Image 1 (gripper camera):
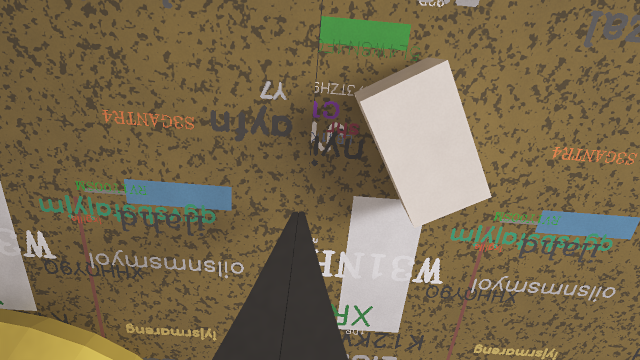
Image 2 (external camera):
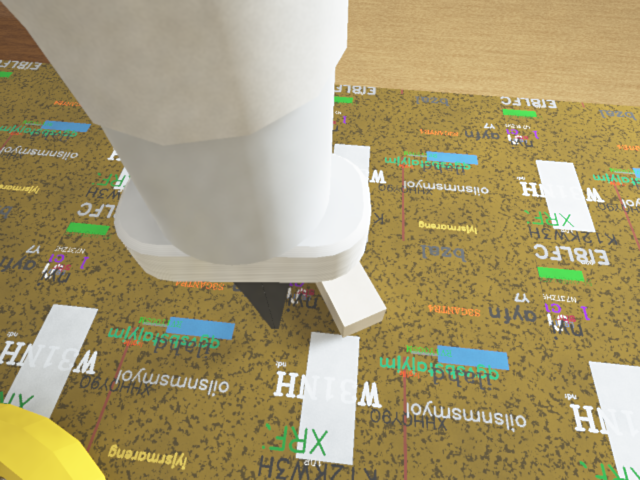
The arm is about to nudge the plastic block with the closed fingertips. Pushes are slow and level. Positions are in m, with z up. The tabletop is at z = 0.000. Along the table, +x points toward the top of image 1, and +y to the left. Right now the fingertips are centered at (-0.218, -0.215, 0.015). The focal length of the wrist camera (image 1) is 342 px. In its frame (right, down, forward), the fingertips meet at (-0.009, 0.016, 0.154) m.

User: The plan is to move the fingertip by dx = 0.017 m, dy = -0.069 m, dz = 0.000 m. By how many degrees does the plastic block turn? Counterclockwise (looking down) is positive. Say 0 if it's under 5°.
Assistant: 41
